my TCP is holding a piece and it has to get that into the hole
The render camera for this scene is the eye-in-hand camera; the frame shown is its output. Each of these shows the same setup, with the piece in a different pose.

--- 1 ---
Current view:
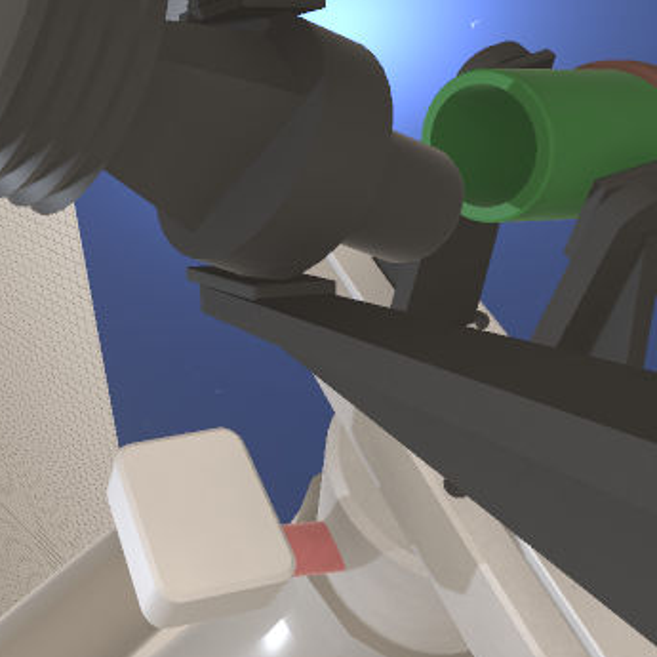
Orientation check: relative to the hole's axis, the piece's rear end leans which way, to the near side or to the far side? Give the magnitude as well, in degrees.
3 degrees to the near side
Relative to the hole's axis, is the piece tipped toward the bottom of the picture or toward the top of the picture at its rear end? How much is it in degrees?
20 degrees up

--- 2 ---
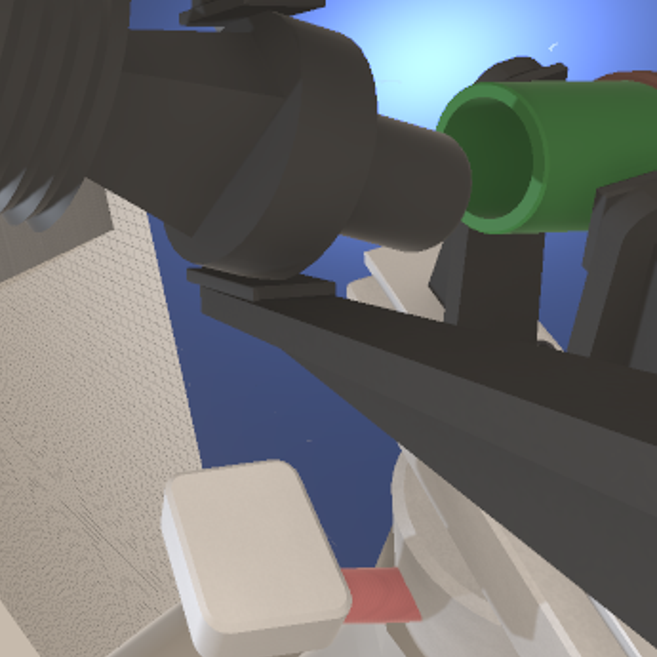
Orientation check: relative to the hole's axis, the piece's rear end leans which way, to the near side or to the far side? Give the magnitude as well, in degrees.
4 degrees to the near side
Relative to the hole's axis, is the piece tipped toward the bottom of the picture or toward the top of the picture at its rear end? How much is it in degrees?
16 degrees up

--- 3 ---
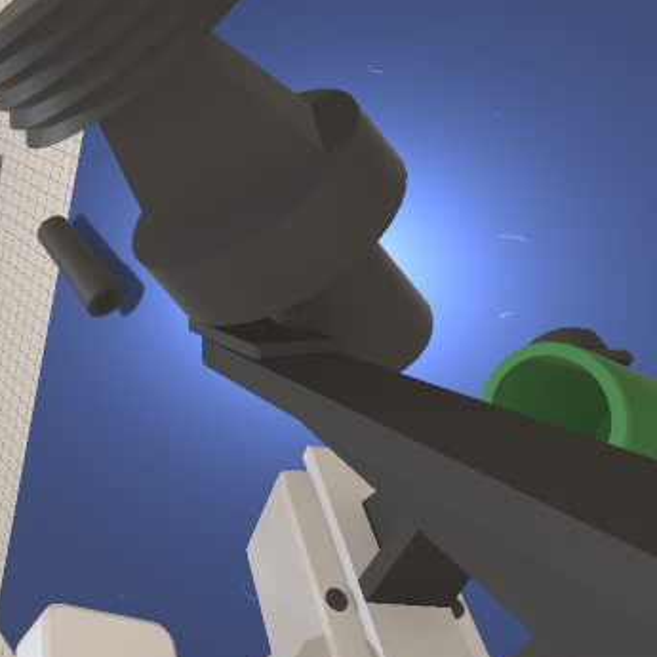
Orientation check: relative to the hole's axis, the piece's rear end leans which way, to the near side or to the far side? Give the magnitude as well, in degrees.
1 degree to the far side
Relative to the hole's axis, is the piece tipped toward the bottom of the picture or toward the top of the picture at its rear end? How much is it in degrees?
26 degrees up

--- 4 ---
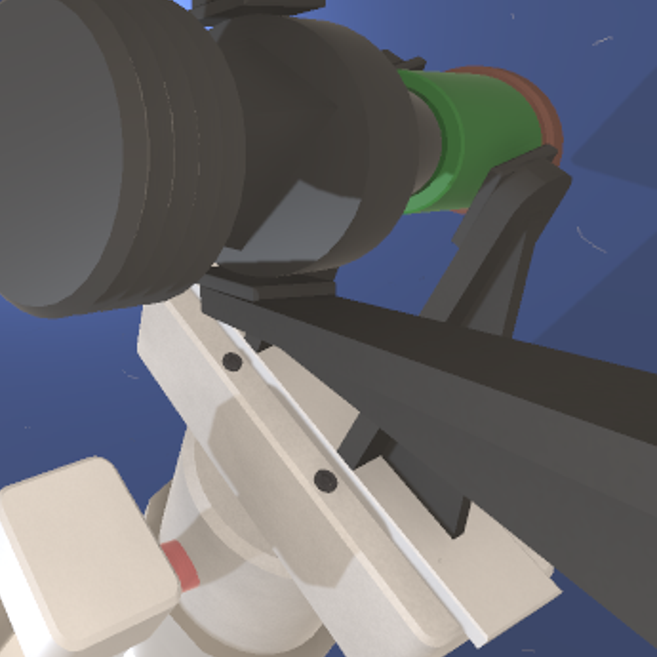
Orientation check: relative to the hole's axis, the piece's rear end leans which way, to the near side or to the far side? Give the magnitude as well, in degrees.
0 degrees
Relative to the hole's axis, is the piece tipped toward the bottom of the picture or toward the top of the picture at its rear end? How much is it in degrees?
0 degrees

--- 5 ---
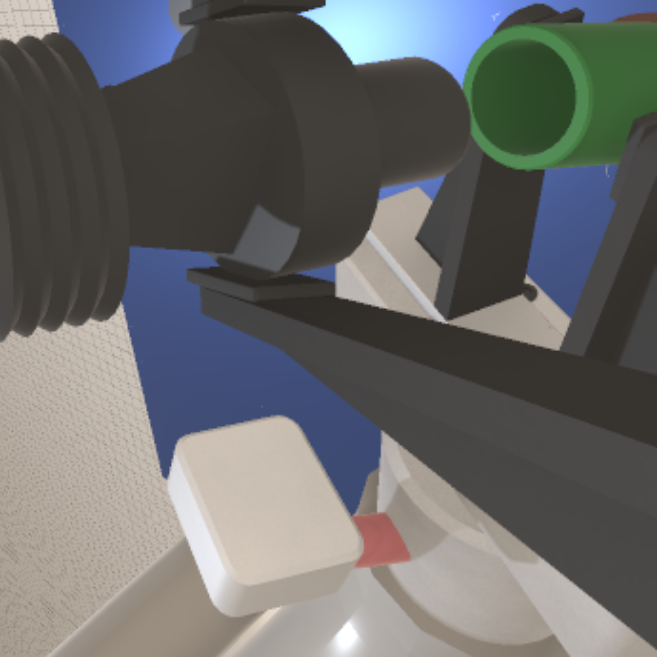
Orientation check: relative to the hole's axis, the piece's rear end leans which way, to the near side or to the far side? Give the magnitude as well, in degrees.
1 degree to the far side
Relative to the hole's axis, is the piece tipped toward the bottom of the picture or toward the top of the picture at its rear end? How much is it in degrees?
6 degrees down

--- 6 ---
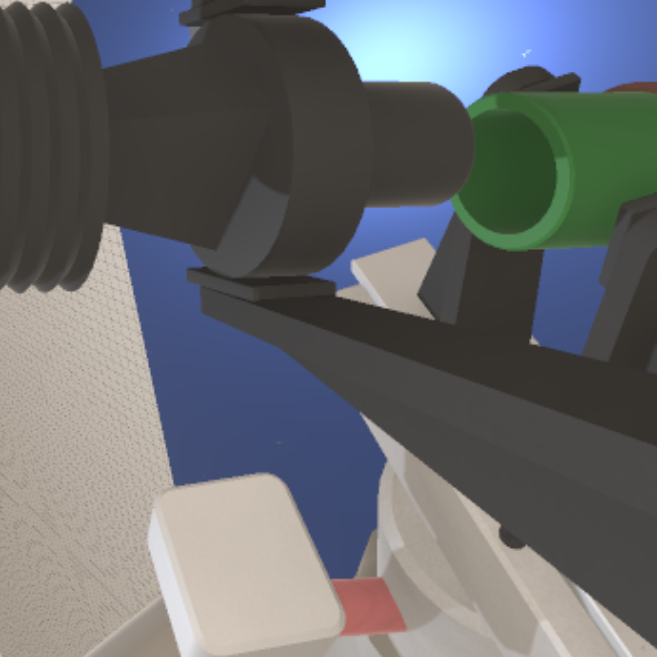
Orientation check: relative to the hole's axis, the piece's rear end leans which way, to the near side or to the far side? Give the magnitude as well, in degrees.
0 degrees
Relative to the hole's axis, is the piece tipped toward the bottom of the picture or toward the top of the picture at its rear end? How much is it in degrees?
1 degree up

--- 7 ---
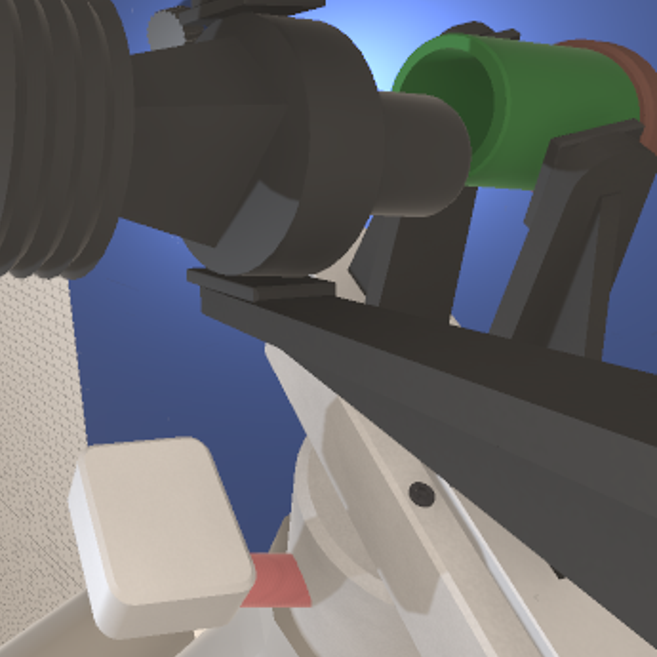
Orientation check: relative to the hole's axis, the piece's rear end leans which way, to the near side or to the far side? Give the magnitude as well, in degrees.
1 degree to the near side
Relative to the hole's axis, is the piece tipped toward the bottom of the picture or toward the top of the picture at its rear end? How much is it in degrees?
1 degree down

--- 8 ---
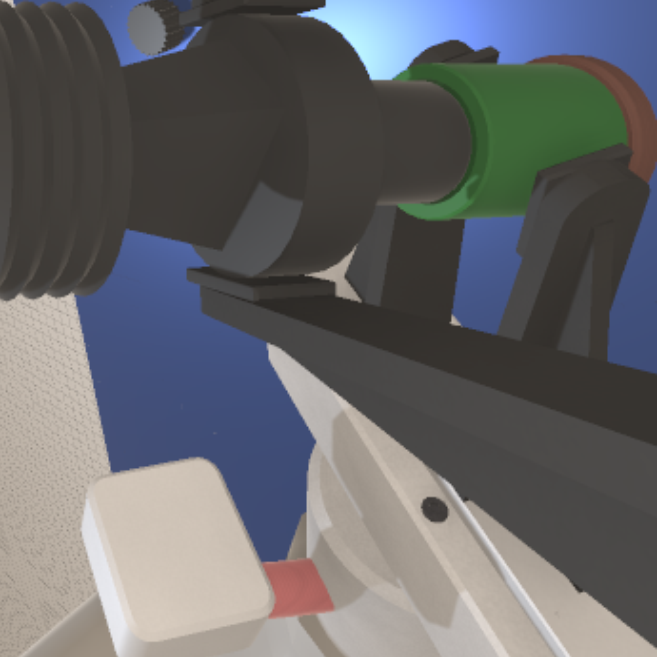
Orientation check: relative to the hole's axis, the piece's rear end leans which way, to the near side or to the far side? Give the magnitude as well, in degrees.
0 degrees
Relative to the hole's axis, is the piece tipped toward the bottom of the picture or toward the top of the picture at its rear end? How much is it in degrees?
0 degrees
